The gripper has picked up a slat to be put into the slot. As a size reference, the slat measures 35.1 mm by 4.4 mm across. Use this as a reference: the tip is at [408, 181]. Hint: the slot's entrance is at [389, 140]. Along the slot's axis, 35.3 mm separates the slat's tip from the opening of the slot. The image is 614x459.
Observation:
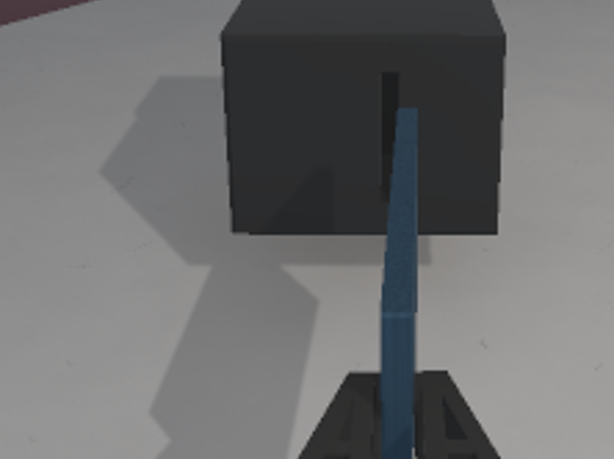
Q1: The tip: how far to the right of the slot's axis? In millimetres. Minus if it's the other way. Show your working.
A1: Tip at [408, 181], slot at [389, 140]
Gap along the axis ≈ 35.3 mm
Pushed straight in, it lands at [406, 129]
Its miss has a component of 16.6 px right
Scale that way ≈ 3.89 px/mm
Offset = 16.6 / 3.89 = 4.3 mm
=> +4.3

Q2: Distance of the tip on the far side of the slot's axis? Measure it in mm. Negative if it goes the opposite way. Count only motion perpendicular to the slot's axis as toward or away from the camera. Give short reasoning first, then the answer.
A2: Tip at [408, 181], slot at [389, 140]
Gap along the axis ≈ 35.3 mm
Pushed straight in, it lands at [406, 129]
Its miss has a component of 10.4 px to the near side
Scale that way ≈ 3.67 px/mm
Offset = 10.4 / 3.67 = 2.8 mm
=> -2.8

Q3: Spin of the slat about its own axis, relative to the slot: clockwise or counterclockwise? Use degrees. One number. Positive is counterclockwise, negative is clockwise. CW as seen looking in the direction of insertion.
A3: +1
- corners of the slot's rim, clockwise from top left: [380, 73], [399, 73], [399, 203], [380, 203]
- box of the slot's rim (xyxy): [380, 73, 399, 203]
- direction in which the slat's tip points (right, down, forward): [0.02, -0.36, 0.93]
